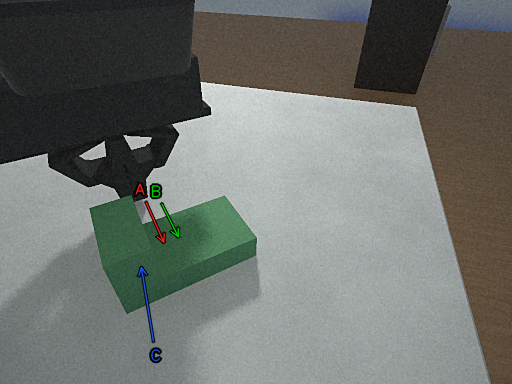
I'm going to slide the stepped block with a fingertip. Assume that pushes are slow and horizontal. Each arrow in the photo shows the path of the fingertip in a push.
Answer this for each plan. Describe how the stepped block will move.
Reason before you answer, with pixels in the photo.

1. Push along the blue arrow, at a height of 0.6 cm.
Center of mass: (167, 245)
Path: (153, 341) to (141, 267)
Looking along the push, its line passes 1.6 cm left of the center of mass.
Pushing on the left turns it clockwise.
Answer: It slides, and turns clockwise by about 25° (seen from above).
